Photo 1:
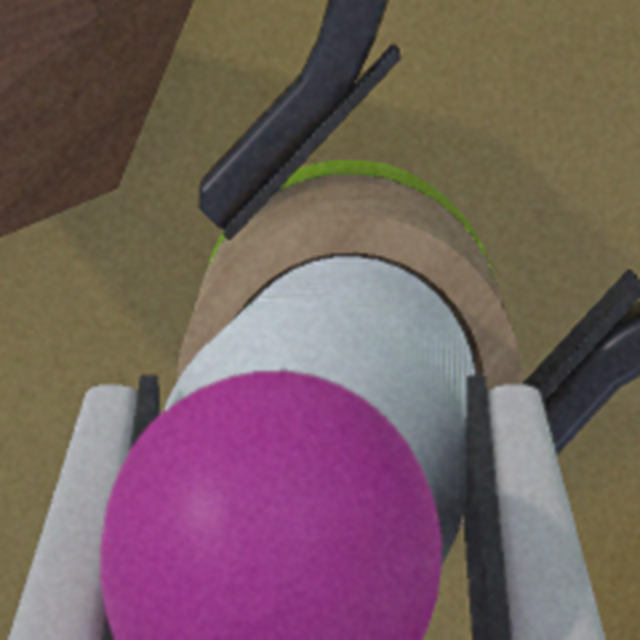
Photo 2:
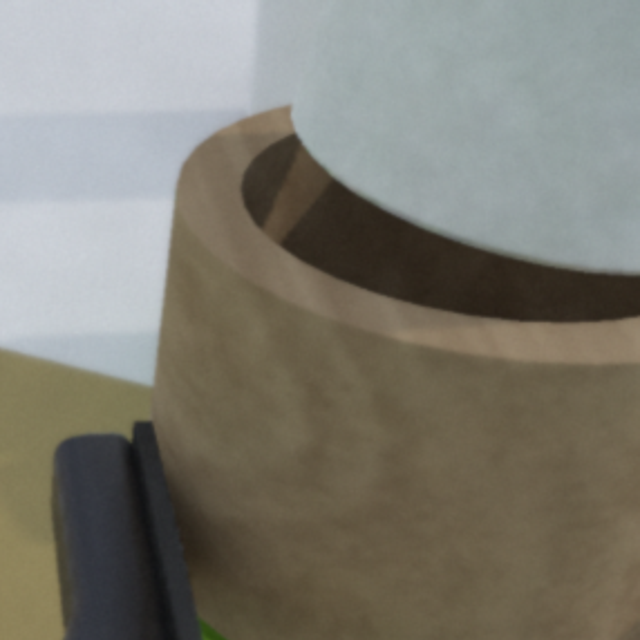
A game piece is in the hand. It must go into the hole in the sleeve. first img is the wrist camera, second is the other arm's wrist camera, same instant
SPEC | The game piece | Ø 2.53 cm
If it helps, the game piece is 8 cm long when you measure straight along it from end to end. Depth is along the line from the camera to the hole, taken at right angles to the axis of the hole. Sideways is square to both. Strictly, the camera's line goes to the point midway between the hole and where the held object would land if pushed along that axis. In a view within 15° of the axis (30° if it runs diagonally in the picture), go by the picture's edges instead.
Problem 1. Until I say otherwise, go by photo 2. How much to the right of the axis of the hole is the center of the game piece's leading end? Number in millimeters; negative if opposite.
1.0
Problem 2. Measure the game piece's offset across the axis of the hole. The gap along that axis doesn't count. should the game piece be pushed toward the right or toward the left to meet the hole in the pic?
toward the left
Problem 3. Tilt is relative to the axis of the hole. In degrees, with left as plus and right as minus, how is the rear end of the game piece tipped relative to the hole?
-7.5°
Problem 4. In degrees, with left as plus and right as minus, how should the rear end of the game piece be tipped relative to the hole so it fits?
+7.5°
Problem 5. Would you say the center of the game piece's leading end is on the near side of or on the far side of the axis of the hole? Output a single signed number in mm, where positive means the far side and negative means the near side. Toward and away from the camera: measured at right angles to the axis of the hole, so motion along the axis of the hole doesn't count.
-0.4
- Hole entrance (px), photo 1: (349, 391)
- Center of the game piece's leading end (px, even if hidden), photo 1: (349, 387)
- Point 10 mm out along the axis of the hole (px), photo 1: (349, 419)
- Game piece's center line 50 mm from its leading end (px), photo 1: (299, 491)
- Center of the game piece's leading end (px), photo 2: (509, 165)
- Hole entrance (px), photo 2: (479, 204)
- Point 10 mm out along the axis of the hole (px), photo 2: (526, 31)
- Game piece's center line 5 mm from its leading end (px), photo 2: (546, 79)
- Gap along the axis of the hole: 2.7 mm
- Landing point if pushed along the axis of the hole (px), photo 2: (496, 209)
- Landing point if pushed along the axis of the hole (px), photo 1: (349, 380)
